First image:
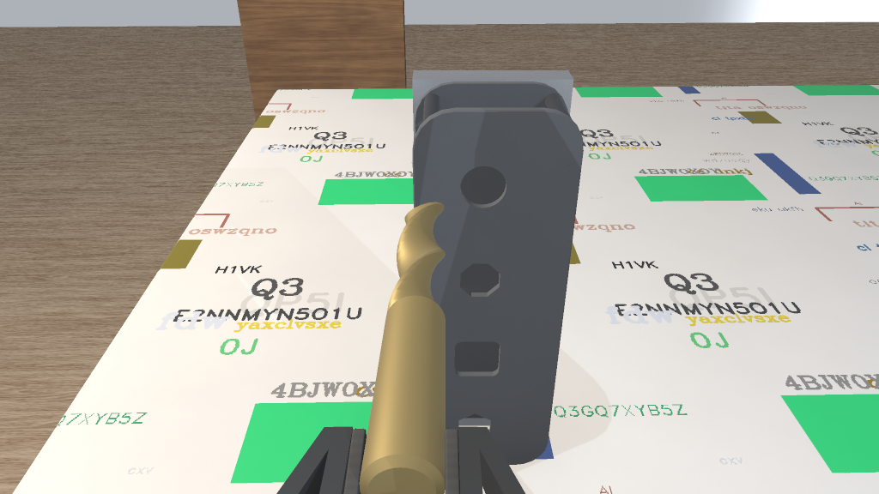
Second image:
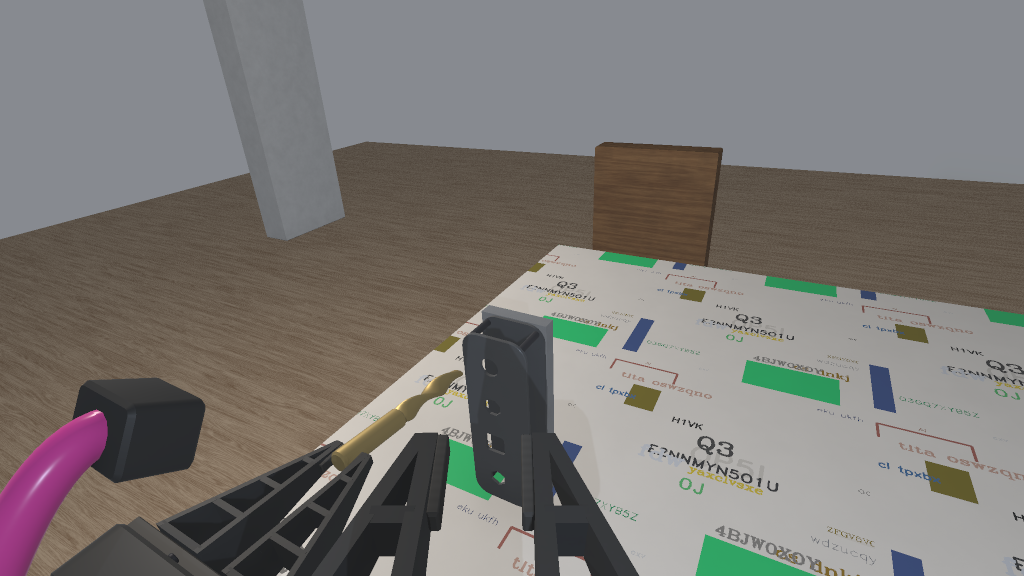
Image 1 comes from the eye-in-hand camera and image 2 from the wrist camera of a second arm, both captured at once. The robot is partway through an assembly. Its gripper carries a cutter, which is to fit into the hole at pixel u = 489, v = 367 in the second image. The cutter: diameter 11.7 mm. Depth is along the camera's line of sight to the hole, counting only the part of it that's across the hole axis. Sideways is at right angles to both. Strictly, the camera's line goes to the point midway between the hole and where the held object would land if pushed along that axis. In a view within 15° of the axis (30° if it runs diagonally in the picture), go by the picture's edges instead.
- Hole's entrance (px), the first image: [483, 187]
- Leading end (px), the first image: [424, 213]
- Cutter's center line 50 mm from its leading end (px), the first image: [416, 306]
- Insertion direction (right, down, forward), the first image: [0.00, -0.52, 0.86]
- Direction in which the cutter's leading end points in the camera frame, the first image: [0.01, -0.43, 0.90]
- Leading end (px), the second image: [456, 373]
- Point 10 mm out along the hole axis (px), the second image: [480, 376]
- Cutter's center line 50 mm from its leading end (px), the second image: [404, 412]
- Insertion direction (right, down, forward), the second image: [0.49, -0.40, 0.77]
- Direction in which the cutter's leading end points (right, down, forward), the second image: [0.50, -0.31, 0.80]
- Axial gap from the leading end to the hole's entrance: 13 mm
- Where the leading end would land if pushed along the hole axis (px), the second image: [467, 363]
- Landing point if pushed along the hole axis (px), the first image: [425, 191]
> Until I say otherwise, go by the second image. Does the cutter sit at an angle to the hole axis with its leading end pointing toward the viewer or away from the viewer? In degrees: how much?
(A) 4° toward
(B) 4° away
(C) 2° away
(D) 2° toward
B
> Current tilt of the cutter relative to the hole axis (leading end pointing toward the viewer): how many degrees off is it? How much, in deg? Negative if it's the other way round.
-4
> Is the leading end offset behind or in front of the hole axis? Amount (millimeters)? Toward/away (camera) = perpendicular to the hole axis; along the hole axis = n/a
Behind, 12 mm
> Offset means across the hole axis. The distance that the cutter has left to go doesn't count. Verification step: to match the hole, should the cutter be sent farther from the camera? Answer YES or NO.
NO
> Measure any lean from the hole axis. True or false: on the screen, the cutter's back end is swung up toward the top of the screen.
True
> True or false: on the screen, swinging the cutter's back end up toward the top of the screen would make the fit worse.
True
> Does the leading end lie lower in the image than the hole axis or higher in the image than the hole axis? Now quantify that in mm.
Higher, 12 mm
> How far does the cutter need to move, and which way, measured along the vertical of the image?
12 mm toward the bottom
